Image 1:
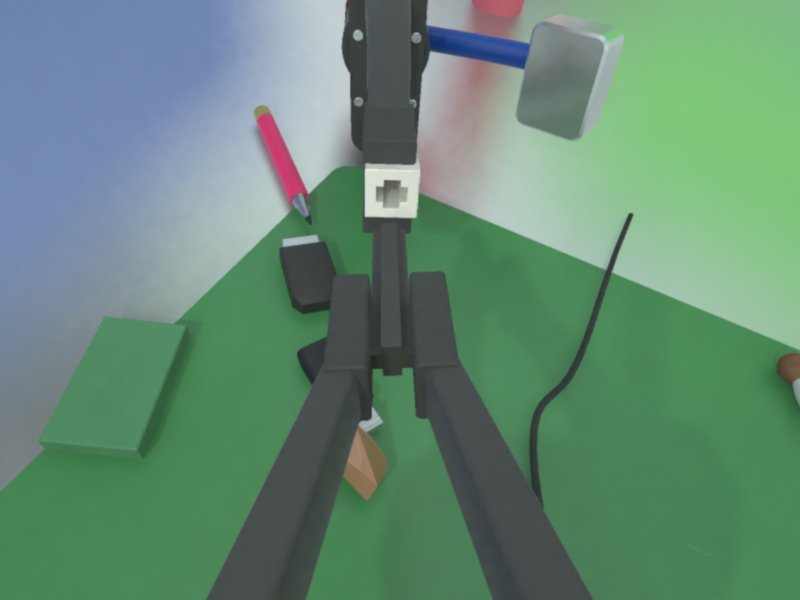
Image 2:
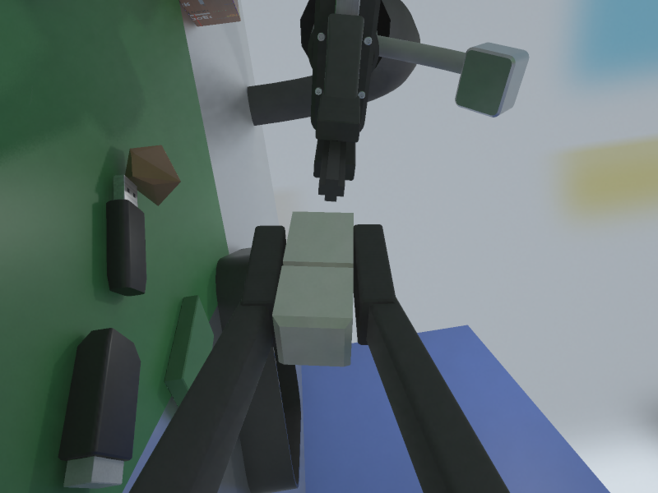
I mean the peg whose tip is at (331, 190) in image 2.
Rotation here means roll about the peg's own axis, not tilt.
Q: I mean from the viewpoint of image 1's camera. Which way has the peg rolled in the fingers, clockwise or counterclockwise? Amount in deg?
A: 0°
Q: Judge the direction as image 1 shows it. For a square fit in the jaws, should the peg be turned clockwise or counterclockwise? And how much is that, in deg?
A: 0°
